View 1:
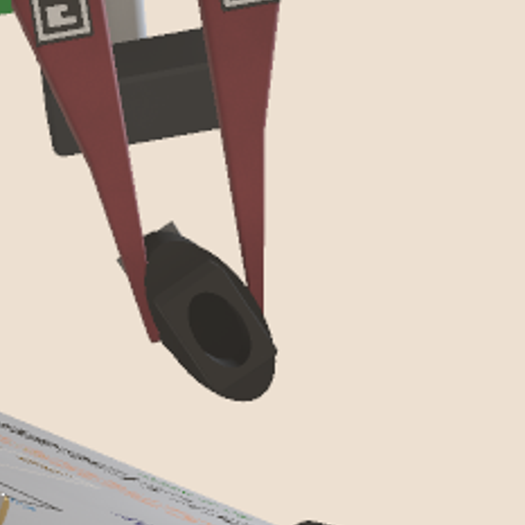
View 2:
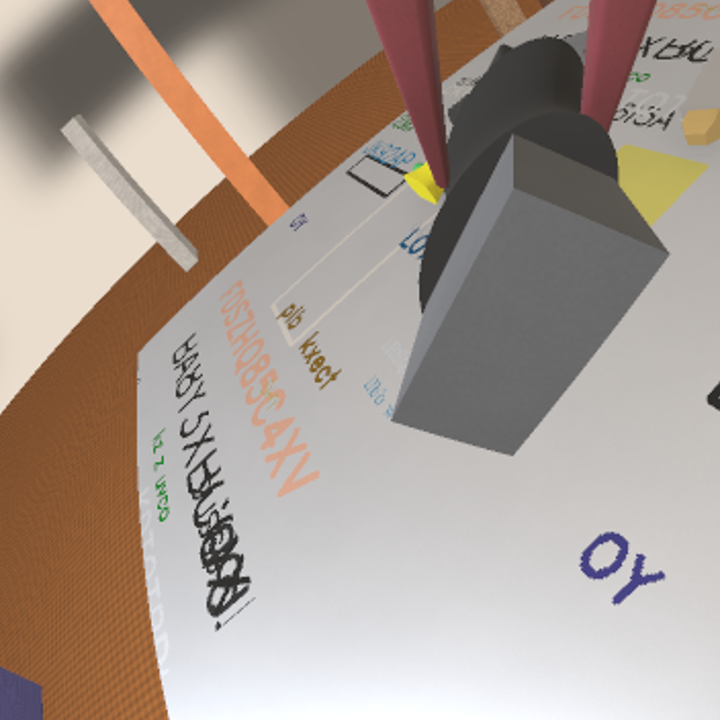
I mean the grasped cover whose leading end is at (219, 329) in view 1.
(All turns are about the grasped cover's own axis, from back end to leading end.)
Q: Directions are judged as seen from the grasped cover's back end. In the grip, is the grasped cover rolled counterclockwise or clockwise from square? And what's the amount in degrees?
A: 25.6° clockwise
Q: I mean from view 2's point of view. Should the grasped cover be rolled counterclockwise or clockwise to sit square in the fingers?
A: counterclockwise
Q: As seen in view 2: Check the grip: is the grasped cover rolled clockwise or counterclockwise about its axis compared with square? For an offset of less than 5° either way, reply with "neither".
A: clockwise
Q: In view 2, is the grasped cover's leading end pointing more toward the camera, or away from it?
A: away
